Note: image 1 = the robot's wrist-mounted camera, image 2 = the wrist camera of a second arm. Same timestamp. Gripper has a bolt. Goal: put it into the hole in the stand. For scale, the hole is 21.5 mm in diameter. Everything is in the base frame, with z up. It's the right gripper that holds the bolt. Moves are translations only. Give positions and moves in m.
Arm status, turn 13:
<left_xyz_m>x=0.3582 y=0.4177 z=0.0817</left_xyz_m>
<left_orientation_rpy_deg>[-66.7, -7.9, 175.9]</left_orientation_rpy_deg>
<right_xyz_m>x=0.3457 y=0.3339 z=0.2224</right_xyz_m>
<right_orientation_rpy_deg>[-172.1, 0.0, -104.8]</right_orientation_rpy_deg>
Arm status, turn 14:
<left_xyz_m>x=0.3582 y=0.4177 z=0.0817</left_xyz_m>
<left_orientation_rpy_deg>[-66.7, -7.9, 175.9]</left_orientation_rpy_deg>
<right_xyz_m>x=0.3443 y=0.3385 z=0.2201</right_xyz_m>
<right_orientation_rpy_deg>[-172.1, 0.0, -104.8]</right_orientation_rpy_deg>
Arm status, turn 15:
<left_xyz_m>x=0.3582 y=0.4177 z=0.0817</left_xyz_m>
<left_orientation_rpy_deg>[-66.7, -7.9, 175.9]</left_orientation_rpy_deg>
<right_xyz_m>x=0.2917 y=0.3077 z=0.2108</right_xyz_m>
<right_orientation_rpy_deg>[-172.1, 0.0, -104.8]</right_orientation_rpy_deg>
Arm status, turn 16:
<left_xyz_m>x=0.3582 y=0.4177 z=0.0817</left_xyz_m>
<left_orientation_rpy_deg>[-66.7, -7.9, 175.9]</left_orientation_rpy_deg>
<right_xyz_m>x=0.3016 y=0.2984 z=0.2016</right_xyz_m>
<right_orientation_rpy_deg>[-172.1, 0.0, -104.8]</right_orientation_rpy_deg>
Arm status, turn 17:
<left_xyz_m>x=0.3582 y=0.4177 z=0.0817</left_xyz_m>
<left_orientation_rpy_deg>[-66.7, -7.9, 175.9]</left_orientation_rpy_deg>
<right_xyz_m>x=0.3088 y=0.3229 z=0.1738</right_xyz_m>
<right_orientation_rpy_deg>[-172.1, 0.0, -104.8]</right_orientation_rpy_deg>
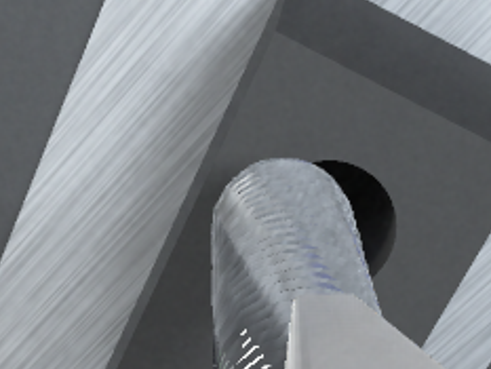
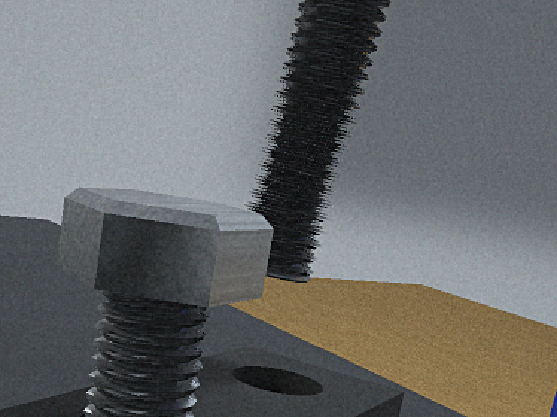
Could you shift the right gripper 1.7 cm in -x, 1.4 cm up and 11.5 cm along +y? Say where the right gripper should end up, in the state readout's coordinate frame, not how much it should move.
x=0.2918 y=0.4379 z=0.1878
